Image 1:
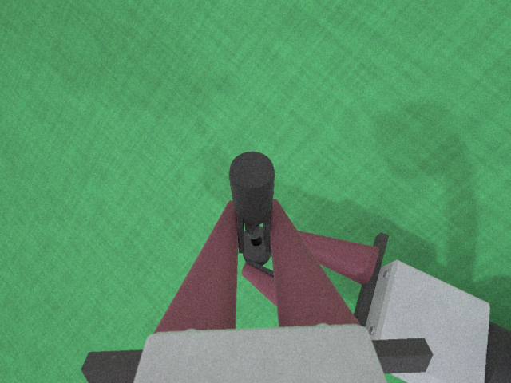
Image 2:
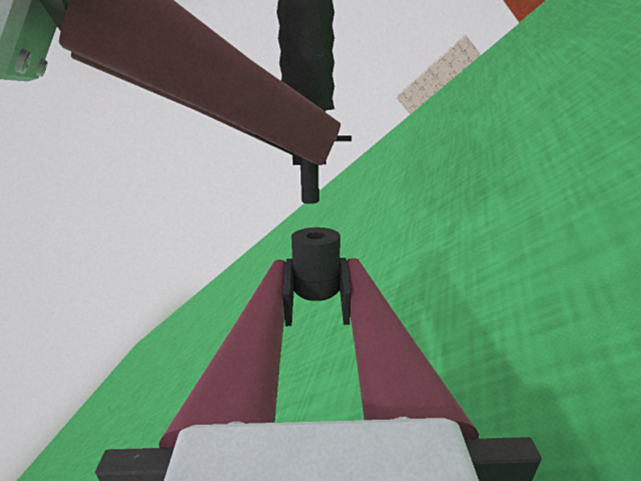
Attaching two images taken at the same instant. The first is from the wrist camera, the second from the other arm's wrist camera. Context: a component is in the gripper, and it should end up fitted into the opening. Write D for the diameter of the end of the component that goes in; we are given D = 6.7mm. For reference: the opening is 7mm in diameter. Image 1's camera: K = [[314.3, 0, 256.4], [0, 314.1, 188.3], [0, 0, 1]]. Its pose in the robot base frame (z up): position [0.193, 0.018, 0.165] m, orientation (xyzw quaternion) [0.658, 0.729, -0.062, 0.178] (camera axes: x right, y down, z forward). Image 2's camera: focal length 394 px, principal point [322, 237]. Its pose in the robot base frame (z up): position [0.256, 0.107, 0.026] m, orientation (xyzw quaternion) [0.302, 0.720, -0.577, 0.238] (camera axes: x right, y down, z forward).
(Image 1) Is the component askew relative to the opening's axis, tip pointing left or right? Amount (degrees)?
0.0°
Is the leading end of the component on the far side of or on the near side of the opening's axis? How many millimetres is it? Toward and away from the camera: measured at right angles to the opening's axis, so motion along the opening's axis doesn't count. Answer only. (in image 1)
near side, 1 mm
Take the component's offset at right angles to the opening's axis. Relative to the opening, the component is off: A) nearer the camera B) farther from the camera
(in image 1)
A
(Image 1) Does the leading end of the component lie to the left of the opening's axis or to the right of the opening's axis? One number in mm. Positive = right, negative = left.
-1
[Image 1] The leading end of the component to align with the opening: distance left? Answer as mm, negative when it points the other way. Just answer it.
-1
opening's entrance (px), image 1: [256, 240]
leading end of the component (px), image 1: [254, 233]
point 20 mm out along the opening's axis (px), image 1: [256, 226]
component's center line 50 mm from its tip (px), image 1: [252, 188]
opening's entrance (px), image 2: [315, 235]
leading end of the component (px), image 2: [310, 201]
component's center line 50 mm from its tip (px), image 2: [306, 51]
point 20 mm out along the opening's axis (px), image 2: [314, 183]
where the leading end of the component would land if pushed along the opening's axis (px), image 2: [311, 234]
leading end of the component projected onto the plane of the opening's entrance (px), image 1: [254, 242]
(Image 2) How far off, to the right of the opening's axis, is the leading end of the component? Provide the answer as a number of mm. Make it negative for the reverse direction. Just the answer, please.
-2
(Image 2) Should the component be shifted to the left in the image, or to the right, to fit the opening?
It should be shifted to the right.
